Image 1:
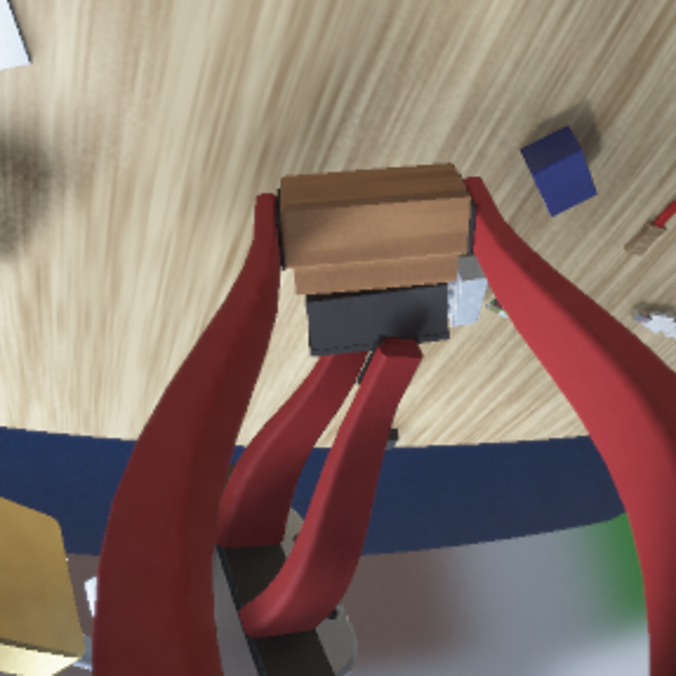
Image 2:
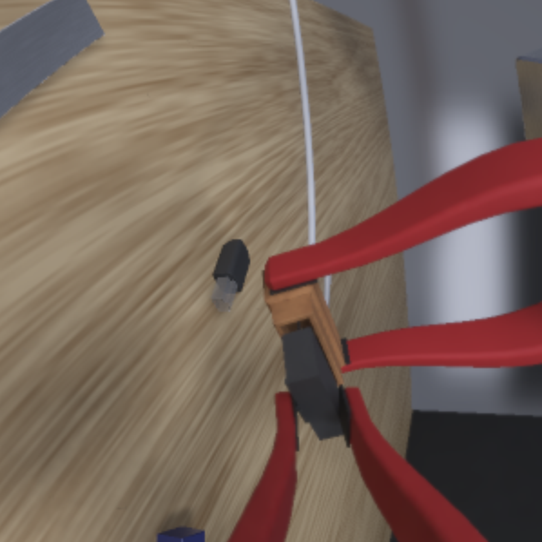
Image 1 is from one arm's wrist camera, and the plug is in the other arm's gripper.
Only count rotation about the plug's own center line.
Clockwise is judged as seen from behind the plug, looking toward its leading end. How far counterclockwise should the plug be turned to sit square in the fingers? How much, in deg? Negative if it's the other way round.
-18
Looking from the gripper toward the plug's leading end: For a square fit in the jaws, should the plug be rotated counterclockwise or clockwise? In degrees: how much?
18° clockwise
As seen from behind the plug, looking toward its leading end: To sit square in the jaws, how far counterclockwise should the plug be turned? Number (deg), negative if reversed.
-18
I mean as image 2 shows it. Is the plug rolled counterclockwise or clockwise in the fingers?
counterclockwise
